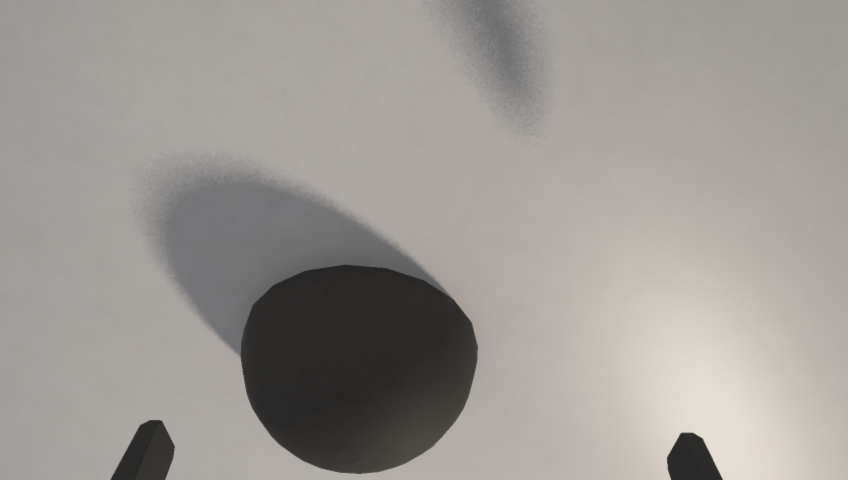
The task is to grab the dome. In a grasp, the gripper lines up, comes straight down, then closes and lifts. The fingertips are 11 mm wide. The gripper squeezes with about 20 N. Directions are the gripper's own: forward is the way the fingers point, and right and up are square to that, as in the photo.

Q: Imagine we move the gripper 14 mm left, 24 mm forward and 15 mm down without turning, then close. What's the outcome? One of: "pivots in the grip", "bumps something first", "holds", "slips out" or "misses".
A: holds

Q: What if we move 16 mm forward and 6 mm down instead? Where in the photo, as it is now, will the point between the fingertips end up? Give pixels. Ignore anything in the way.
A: [422, 383]

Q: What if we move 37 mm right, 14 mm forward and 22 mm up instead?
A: [637, 304]
